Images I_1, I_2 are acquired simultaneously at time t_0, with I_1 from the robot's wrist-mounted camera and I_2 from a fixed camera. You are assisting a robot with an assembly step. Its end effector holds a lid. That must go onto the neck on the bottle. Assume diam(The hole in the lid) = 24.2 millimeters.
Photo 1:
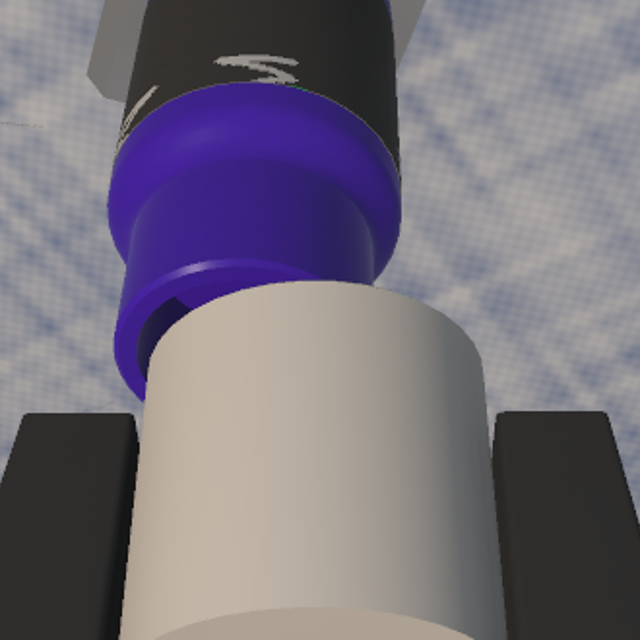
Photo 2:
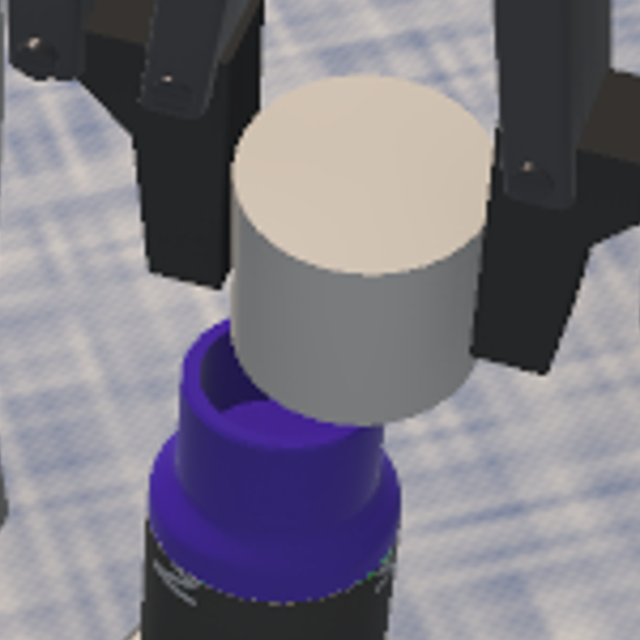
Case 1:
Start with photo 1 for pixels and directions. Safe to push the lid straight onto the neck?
Not yet. Swing the lid's tail end 8 degrees closer to the camera, pivoting on its leading end. Move the lid 6.3 mm left and 4.6 mm farther from the camera. Then guide it straight on.
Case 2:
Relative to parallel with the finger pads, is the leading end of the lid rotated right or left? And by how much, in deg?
0 degrees
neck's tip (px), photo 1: (244, 357)
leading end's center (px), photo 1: (316, 379)
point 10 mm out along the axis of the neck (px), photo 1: (237, 447)
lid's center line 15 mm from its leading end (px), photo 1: (314, 546)
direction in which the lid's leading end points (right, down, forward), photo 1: [-0.01, -0.72, 0.69]
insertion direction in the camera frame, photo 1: [0.00, -0.61, 0.79]
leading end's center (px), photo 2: (356, 327)
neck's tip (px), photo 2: (284, 376)
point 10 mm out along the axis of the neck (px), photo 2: (290, 311)
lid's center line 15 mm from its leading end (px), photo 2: (362, 240)
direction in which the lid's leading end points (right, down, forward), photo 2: [0.07, 0.62, 0.78]
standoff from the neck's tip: 6.3 mm
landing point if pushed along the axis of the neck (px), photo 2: (352, 367)
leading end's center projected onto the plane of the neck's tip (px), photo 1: (317, 324)
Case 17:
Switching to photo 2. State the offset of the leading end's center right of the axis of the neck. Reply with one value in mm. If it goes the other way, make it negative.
+7.4
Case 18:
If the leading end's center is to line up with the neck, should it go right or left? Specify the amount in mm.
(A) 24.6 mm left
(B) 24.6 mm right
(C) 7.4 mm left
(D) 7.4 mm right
C
